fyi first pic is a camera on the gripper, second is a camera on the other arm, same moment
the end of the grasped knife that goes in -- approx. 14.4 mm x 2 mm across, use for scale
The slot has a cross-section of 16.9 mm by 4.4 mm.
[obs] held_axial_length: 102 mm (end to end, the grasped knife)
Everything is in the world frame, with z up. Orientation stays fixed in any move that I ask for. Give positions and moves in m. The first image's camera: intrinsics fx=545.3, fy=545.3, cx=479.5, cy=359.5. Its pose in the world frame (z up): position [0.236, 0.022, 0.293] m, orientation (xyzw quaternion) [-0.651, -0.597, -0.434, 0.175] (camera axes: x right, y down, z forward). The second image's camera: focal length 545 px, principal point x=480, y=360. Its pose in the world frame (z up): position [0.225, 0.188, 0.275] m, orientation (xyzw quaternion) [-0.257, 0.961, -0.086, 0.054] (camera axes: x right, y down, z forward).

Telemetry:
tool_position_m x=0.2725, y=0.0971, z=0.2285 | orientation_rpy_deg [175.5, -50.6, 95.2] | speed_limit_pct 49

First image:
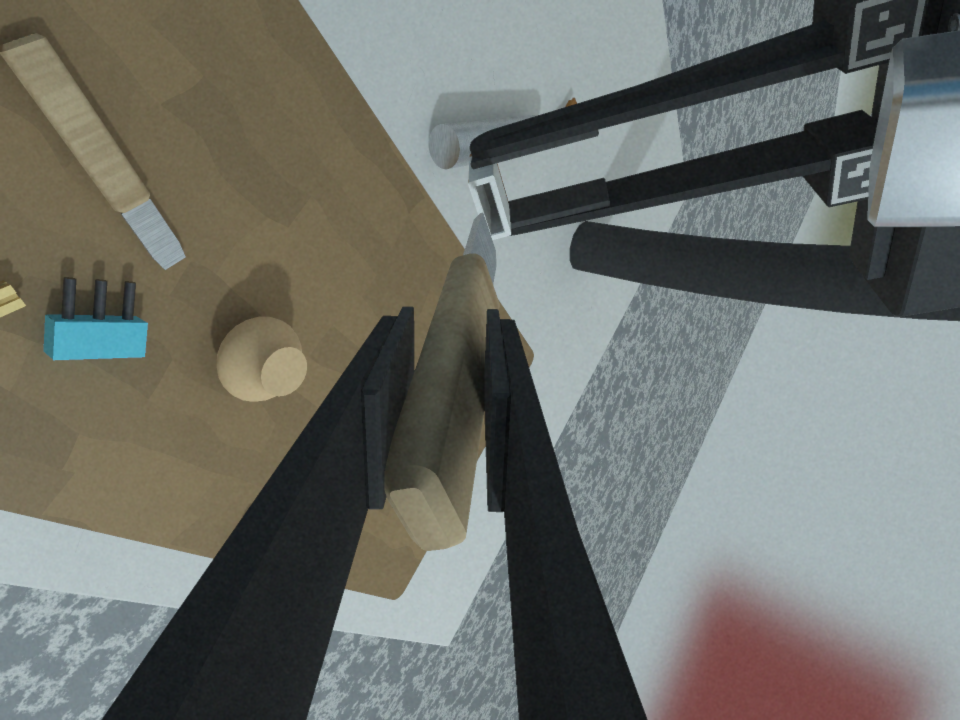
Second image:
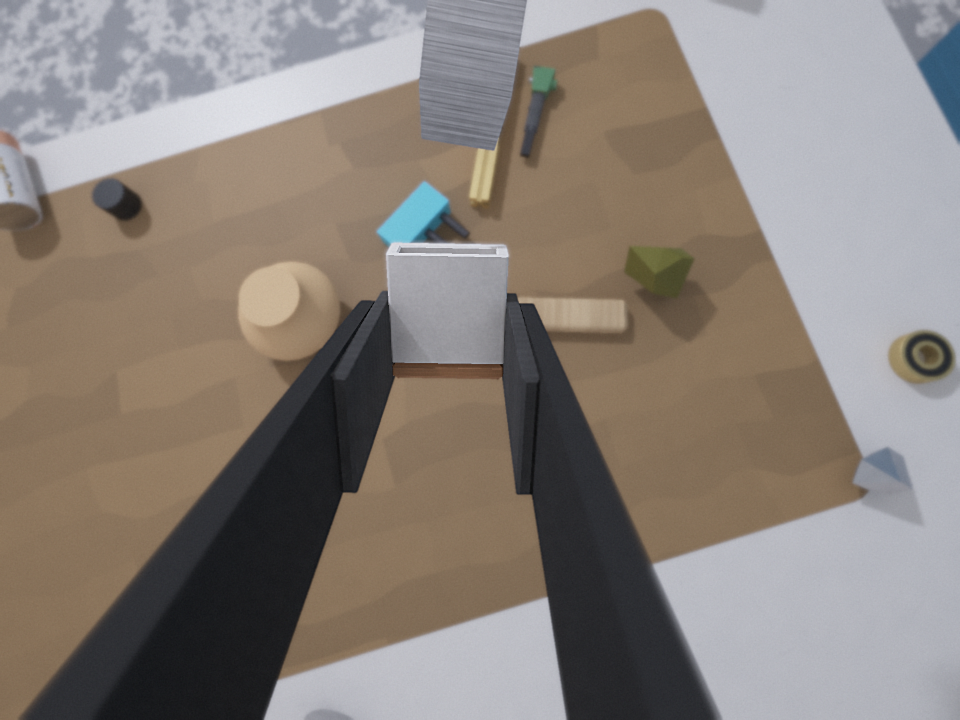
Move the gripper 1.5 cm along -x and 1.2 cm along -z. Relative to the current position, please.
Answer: x=-0.0150, y=0.0000, z=-0.0120

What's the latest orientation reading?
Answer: [175.5, -50.6, 95.2]

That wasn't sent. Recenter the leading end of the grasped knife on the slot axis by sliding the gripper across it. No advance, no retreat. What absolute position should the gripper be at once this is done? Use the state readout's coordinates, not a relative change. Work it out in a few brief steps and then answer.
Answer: Now at x=0.2725, y=0.0971, z=0.2285
Move by x=0.0013, y=0.0010, z=0.0004
x: 0.2725 + 0.0013 = 0.2738
y: 0.0971 + 0.0010 = 0.0981
z: 0.2285 + 0.0004 = 0.2289
So: x=0.2738, y=0.0981, z=0.2289
